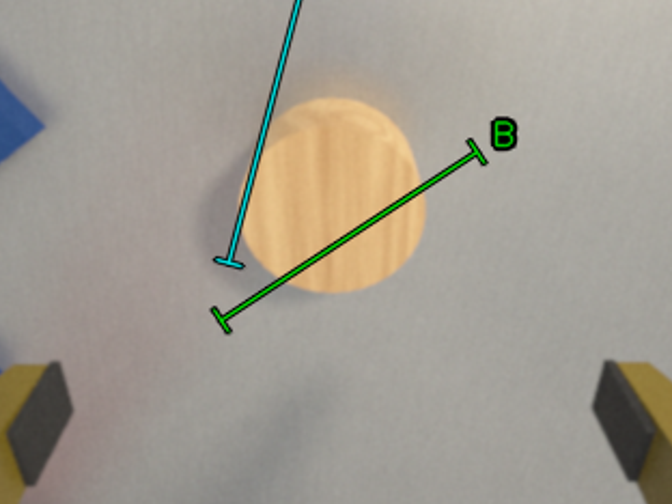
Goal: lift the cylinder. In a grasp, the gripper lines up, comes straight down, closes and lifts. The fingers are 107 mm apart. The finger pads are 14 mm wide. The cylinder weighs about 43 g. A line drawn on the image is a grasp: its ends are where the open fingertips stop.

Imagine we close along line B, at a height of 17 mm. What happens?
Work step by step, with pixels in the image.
Open fingertips: (221, 320) and (477, 152)
Way in: clear.
The fingers overlap it by 11 mm from their tips.
Width at the pads: 53 mm
Once gripped, the pads press on it about 15° from head-on.
Weight: about 43 g
Center of mass: (332, 195), 14 mm horizontally from the middle of where it's gripped
The pads can hold that.
Answer: It's held firmly, and lifts cleanly.
